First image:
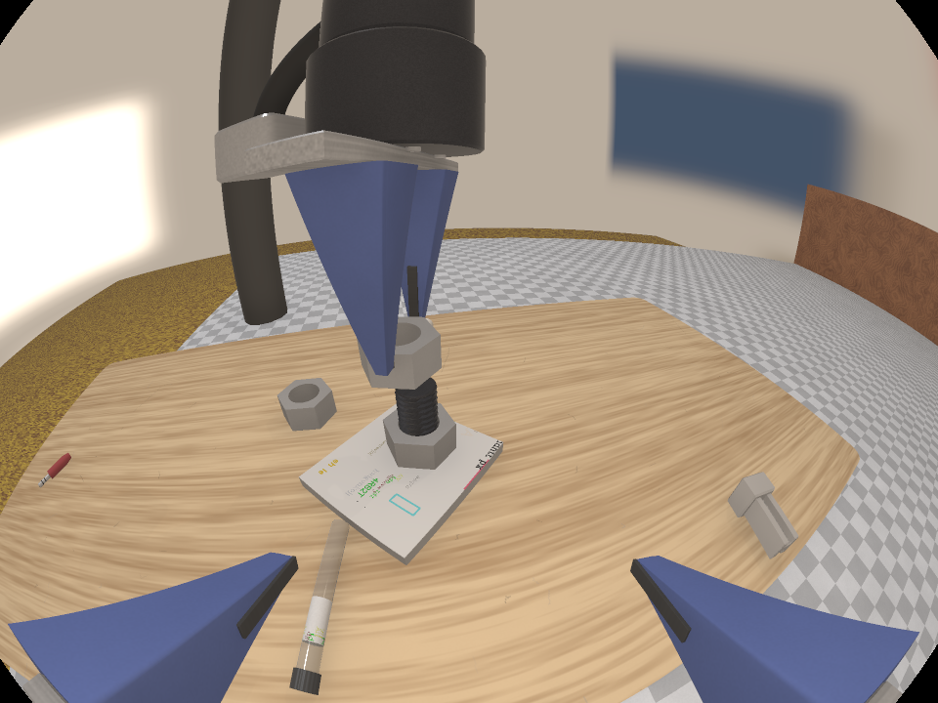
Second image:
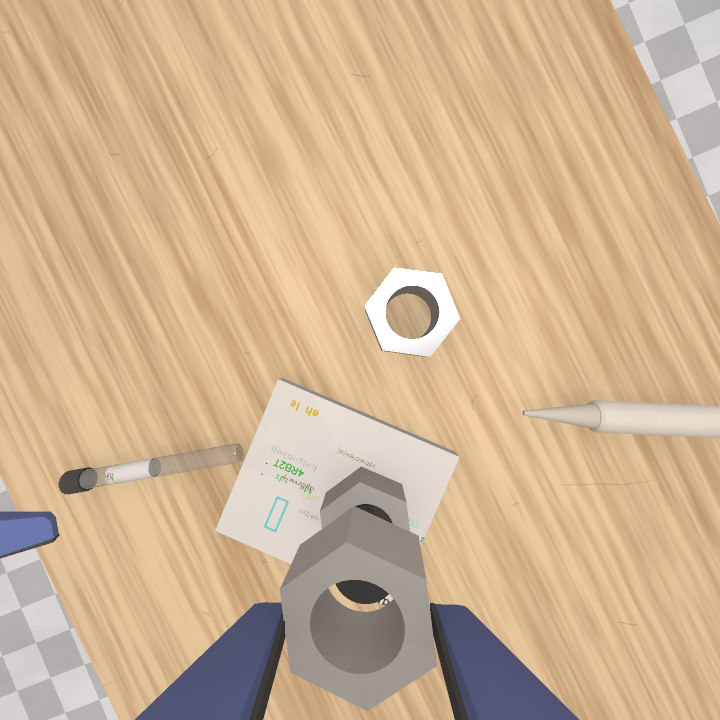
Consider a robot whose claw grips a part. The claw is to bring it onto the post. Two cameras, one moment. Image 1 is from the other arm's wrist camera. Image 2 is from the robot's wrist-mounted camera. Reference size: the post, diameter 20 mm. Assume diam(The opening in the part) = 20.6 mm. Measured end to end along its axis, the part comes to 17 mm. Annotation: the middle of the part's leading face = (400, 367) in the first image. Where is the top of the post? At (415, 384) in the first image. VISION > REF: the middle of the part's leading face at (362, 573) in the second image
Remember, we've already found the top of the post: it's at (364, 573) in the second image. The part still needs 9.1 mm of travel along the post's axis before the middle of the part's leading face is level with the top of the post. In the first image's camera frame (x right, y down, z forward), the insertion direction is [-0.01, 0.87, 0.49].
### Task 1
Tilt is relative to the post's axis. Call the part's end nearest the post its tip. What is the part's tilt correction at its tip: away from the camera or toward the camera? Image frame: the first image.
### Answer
The tip needs 3° toward the camera.
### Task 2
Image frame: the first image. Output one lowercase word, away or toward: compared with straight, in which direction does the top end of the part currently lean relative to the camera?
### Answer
toward
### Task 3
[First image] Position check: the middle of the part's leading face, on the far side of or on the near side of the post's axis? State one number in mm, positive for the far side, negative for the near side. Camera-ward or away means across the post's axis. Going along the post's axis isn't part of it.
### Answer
+1.7
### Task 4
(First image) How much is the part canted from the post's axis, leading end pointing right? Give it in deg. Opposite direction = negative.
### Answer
+1
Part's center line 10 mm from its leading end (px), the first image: (398, 347)
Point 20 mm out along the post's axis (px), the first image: (412, 346)
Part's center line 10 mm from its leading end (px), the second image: (359, 602)
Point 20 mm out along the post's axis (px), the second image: (363, 631)
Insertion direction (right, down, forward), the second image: [0.03, -0.02, 1.00]
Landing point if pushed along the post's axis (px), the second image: (363, 553)
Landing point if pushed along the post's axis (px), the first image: (402, 383)
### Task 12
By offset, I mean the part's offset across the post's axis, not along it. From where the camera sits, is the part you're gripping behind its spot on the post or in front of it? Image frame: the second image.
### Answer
In front
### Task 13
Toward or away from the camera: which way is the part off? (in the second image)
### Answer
Toward the camera
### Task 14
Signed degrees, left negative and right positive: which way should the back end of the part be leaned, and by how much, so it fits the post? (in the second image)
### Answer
+3°
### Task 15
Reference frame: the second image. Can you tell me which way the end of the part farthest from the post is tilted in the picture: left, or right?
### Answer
Left
